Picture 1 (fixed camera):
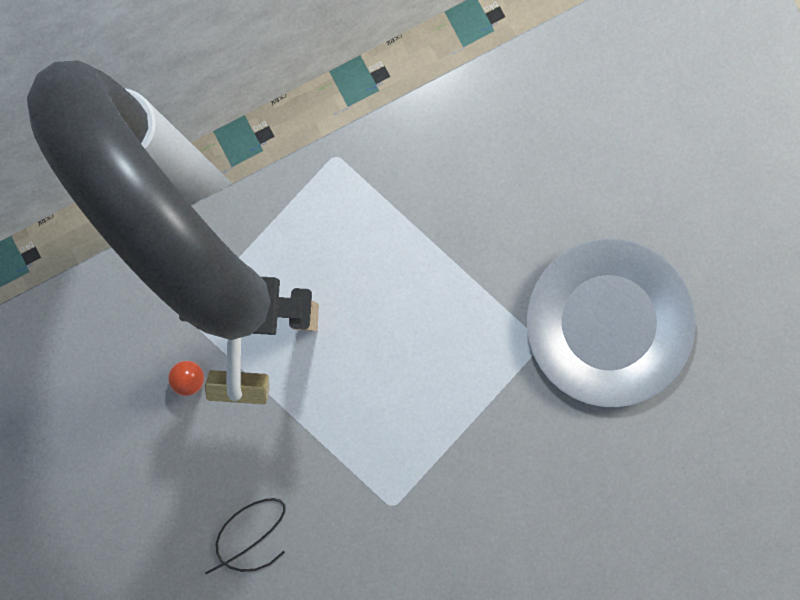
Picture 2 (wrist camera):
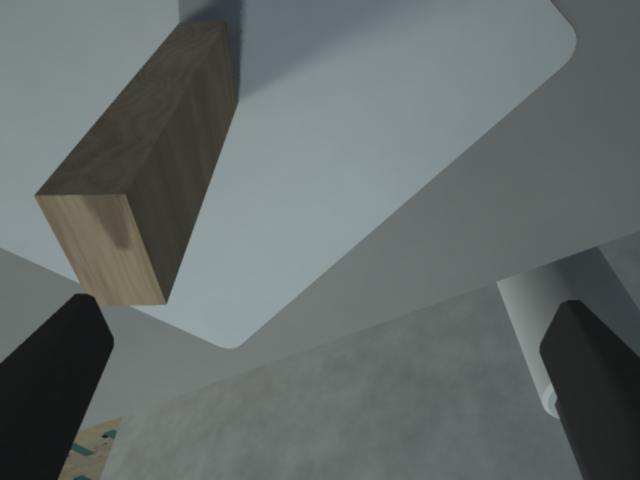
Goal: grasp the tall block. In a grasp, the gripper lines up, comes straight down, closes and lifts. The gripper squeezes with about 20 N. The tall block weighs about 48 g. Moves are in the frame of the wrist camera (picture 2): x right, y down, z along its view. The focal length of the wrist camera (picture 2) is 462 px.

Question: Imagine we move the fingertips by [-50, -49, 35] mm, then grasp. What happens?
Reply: It's held firmly, and lifts cleanly.
